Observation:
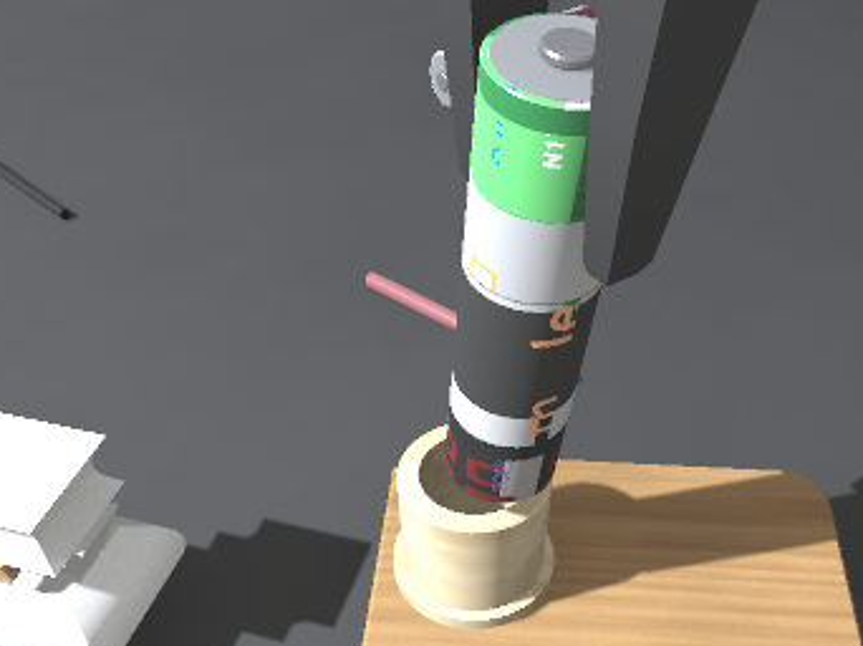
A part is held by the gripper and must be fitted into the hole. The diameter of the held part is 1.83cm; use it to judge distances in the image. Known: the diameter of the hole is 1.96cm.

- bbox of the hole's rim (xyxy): [418, 433, 531, 514]
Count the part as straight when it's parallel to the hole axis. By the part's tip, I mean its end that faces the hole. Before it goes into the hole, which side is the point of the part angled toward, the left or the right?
It's angled toward the left.
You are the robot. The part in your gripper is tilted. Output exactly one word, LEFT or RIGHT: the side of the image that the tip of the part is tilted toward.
LEFT
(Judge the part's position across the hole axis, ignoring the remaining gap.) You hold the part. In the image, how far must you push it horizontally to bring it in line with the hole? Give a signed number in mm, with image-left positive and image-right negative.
+4.2 mm
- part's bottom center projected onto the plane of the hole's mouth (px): (498, 484)
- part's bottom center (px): (500, 460)
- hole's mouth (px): (474, 472)
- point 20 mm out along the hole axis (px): (476, 381)
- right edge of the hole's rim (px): (531, 474)
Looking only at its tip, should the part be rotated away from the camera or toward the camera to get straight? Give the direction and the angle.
Toward the camera, 5.8°
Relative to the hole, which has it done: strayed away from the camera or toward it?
toward
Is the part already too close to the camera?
Yes
